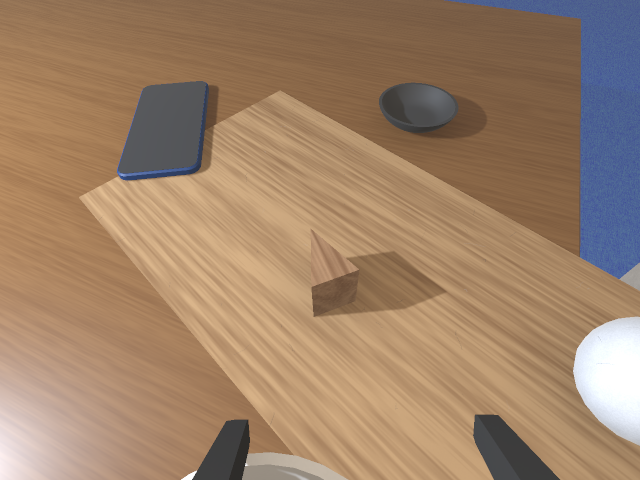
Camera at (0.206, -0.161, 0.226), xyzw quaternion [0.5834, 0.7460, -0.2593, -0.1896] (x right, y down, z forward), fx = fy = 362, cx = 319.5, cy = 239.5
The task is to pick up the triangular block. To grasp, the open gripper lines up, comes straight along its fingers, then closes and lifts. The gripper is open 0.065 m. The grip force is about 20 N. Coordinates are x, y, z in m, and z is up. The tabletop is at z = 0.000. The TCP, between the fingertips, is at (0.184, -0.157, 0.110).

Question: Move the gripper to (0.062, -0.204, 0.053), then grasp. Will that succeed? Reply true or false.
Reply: false
